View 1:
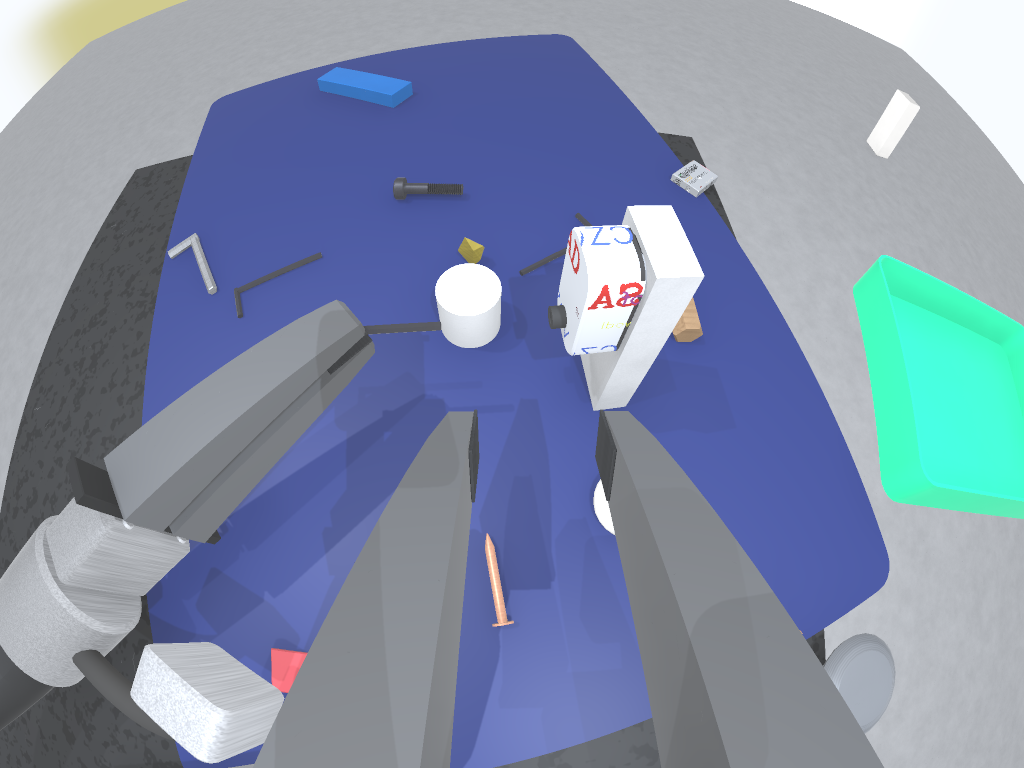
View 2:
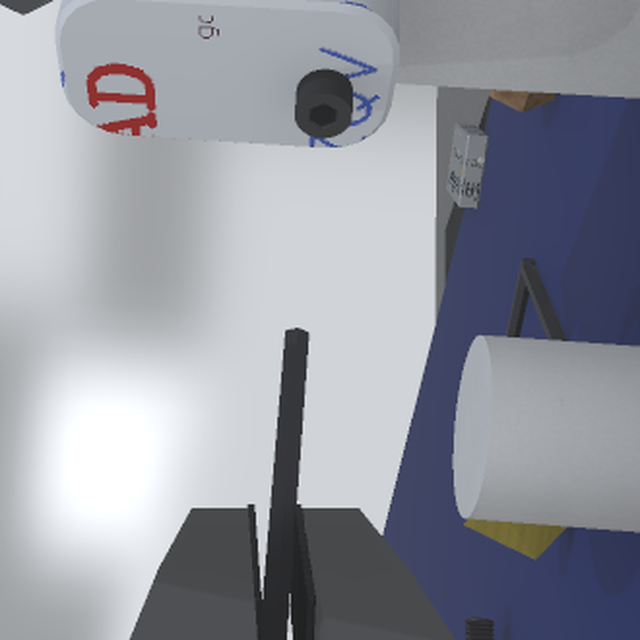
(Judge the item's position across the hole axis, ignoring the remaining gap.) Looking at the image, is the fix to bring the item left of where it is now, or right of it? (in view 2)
The fix is to bring it right.
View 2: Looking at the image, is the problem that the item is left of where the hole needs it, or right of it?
It's left of it.
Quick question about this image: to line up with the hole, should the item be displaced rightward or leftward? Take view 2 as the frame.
It should be displaced rightward.
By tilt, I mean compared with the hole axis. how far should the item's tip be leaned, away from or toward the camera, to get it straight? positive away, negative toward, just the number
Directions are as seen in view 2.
+4°
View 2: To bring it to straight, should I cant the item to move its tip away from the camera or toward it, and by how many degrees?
Tip away from the camera, 4°
